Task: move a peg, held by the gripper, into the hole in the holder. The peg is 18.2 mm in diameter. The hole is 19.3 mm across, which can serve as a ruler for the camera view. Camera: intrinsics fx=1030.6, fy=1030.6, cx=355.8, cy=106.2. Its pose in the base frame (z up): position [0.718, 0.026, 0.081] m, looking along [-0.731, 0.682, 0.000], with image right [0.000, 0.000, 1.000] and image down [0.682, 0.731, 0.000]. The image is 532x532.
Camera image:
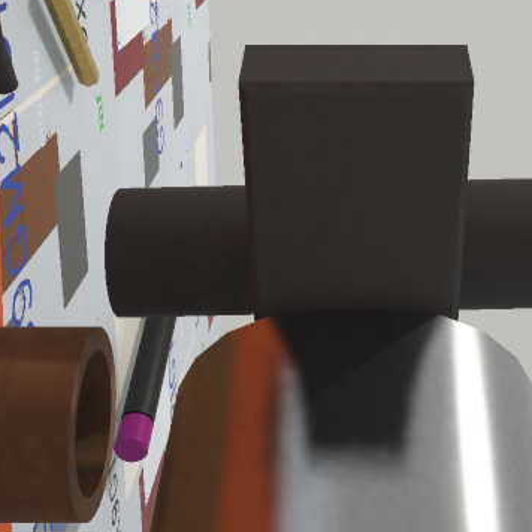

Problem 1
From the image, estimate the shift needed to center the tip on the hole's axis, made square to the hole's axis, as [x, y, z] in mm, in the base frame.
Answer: [19.8, 11.6, 0.0]
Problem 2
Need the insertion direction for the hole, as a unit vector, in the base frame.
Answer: [0.00, 0.00, -1.00]
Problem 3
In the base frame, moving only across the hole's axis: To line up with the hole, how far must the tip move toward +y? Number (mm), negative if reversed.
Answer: 11.6
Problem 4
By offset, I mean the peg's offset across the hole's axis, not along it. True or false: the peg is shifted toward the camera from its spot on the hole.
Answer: False
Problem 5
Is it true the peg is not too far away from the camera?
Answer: No
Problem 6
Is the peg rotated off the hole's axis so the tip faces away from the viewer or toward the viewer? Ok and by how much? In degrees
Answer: 1° away
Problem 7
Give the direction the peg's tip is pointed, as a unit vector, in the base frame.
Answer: [0.01, 0.03, -1.00]
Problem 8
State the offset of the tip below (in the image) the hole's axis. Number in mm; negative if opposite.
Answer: -22.9
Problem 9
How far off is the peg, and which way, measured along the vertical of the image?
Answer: 22.9 mm toward the top
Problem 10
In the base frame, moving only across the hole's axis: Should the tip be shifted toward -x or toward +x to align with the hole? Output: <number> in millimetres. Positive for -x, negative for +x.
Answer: -19.8
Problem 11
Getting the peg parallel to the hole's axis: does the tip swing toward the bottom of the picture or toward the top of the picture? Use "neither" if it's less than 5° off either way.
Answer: neither
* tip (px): (121, 252)
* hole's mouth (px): (94, 422)
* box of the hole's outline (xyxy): [75, 349, 111, 498]
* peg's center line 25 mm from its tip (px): (297, 248)
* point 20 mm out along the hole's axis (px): (242, 422)
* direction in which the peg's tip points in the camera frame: [-1.00, 0.03, 0.01]
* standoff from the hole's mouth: 2.1 mm
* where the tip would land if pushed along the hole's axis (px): (106, 252)
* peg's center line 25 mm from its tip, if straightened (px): (297, 252)
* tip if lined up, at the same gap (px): (109, 422)
